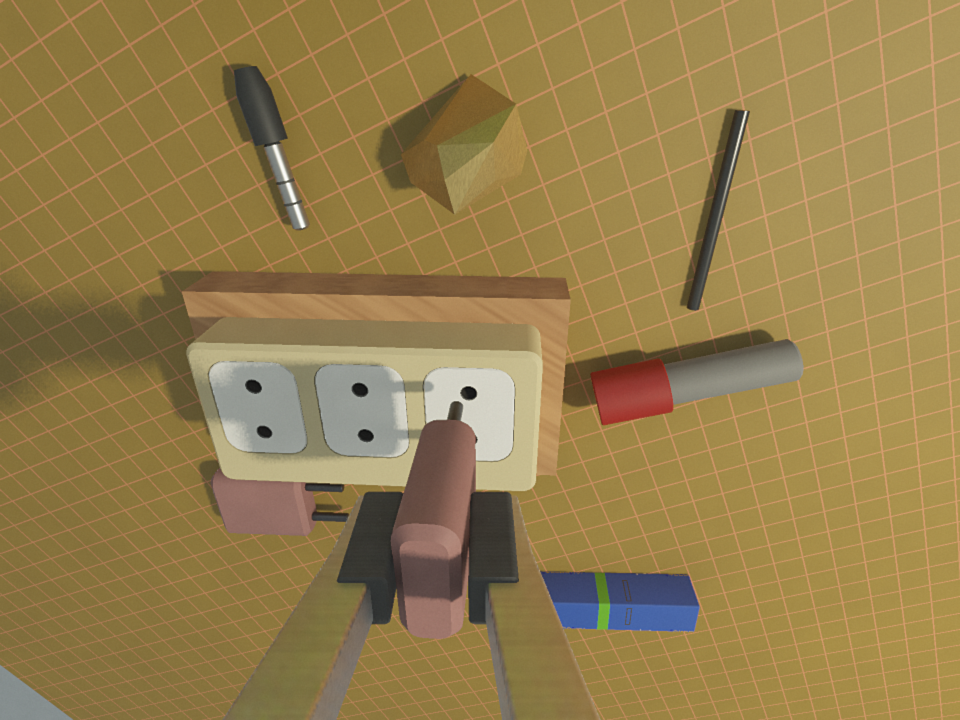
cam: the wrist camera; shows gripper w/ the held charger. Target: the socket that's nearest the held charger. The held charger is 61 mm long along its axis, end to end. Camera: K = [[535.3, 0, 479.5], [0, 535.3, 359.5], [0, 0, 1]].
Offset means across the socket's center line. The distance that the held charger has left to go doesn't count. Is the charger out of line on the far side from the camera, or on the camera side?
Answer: On the camera side, 2.2 mm.
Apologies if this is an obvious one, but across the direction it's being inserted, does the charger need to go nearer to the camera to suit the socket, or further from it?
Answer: further
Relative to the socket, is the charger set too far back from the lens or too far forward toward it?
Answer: Too far forward toward the lens, 2.2 mm.
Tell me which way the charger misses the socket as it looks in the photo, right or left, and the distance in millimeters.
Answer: Left, 3.1 millimeters
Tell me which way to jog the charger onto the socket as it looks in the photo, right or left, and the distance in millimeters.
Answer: Right, 3.1 millimeters
